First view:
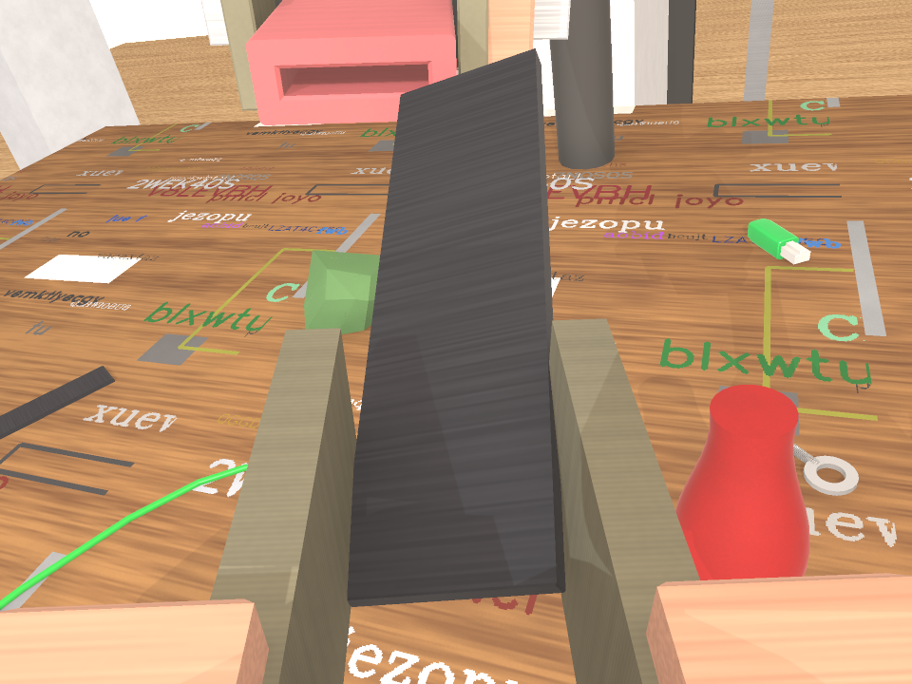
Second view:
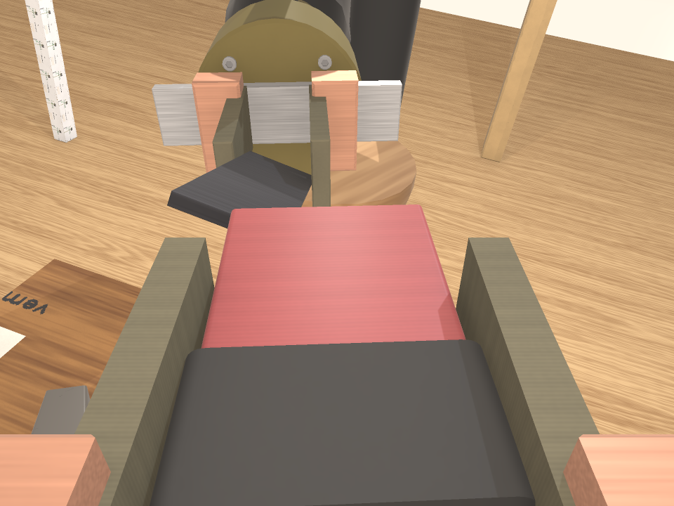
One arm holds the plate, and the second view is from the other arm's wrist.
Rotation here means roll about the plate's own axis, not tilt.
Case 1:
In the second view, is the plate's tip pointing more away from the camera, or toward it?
toward
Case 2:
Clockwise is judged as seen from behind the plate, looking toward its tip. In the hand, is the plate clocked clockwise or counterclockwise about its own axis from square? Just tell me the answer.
counterclockwise
